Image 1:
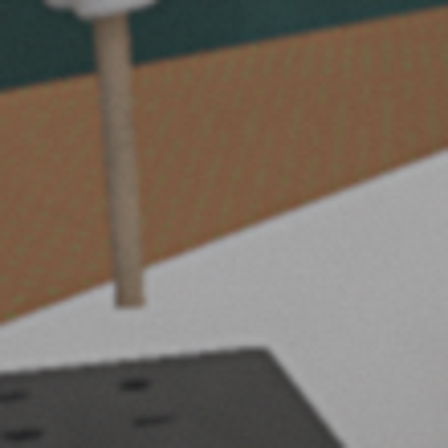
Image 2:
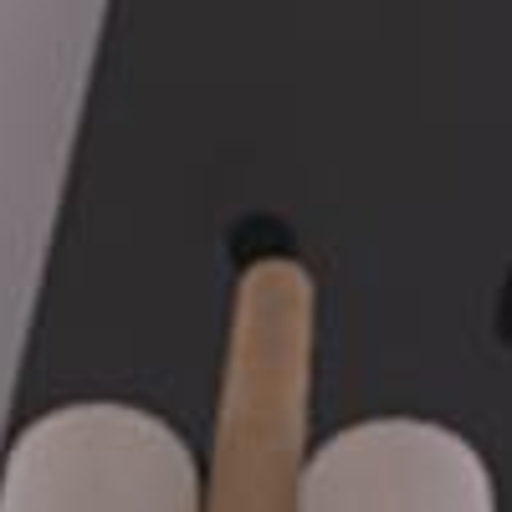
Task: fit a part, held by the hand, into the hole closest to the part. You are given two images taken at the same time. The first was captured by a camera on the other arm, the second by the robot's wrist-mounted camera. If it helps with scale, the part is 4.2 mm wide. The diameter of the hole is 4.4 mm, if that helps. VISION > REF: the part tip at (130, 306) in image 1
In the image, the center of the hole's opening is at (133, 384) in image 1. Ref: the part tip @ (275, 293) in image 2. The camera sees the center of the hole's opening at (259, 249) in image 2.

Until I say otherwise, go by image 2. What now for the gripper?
Tilt the part's tail end 2° right, pivoting on its leading end. Shift the part 0.9 mm left. Then slide it straight in.
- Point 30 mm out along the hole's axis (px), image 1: (120, 169)
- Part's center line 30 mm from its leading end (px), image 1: (114, 84)
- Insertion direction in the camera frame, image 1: [0.07, 0.93, 0.36]
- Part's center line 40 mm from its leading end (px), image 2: (253, 496)
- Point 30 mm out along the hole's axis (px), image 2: (262, 375)
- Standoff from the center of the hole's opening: 11.4 mm
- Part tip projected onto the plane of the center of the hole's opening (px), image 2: (274, 250)
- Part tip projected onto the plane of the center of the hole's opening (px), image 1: (135, 386)
